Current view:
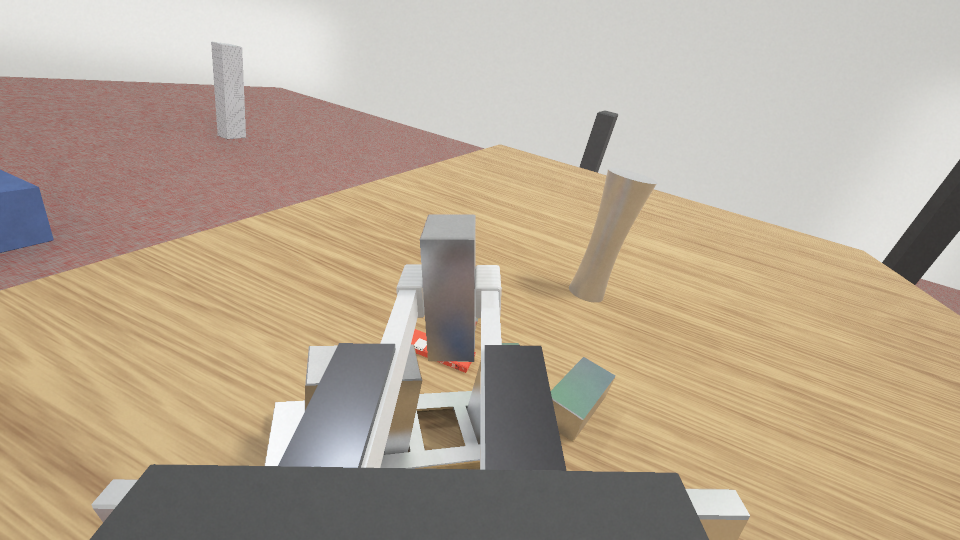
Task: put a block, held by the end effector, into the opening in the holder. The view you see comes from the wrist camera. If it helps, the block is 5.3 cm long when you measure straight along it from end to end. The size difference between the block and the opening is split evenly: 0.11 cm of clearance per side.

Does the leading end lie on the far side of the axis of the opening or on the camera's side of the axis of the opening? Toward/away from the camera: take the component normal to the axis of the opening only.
camera's side

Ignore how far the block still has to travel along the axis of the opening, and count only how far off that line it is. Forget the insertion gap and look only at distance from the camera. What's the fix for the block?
Move it away from the camera.

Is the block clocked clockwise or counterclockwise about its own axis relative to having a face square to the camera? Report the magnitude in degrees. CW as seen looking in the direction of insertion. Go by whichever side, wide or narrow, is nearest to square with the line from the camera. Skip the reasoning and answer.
clockwise, 4.8°

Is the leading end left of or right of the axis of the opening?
left

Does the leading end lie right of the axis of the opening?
no

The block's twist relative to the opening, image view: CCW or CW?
CW

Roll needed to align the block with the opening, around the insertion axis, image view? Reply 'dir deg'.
ccw 17.4

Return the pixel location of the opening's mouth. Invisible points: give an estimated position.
(440, 426)

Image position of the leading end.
(453, 344)

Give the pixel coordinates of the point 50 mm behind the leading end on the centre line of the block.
(449, 233)

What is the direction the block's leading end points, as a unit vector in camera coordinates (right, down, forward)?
[0.00, 0.88, 0.47]

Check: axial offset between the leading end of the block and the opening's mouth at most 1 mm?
no

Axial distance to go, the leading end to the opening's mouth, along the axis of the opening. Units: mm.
59.6 mm

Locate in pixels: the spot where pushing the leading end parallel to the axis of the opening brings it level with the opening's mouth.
(430, 440)

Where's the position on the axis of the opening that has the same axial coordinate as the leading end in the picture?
(463, 332)

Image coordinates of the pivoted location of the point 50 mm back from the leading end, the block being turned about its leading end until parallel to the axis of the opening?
(478, 236)
